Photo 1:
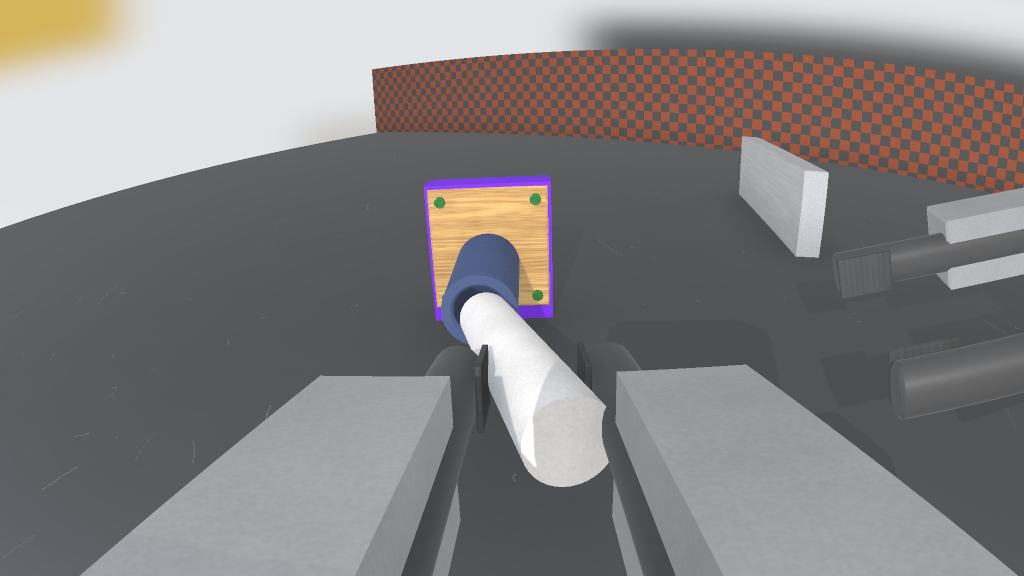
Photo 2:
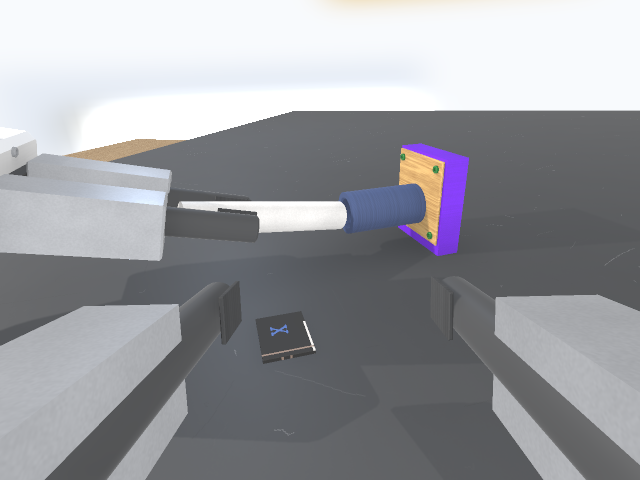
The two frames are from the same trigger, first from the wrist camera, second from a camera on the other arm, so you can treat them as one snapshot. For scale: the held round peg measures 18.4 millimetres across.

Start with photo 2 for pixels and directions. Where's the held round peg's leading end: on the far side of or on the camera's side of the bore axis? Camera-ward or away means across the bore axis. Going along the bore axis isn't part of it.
Camera's side
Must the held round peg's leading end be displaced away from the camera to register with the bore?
Yes
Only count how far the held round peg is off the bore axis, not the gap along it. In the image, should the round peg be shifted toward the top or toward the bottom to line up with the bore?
Toward the top
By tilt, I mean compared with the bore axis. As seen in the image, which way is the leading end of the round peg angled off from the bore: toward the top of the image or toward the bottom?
bottom
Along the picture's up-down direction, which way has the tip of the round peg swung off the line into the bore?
Downward
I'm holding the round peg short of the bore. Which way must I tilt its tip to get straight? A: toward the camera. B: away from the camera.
A
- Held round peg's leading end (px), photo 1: (485, 318)
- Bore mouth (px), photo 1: (479, 312)
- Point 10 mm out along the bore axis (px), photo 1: (477, 323)
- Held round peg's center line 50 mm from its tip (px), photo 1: (514, 360)
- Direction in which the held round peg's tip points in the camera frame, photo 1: [-0.20, -0.17, 0.97]
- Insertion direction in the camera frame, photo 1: [0.02, -0.37, 0.93]
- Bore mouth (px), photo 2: (345, 213)
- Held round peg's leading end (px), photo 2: (338, 215)
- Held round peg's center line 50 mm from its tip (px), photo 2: (269, 216)
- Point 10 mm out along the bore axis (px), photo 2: (331, 215)
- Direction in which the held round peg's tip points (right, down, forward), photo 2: [0.85, -0.05, 0.53]
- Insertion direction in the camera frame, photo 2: [0.95, -0.15, 0.26]
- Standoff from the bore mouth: 5.8 mm
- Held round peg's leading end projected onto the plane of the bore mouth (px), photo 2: (346, 214)
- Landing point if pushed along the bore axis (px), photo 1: (486, 311)
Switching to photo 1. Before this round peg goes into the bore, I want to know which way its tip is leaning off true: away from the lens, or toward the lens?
Away from the lens
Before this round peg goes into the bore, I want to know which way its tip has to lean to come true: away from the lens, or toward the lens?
Toward the lens
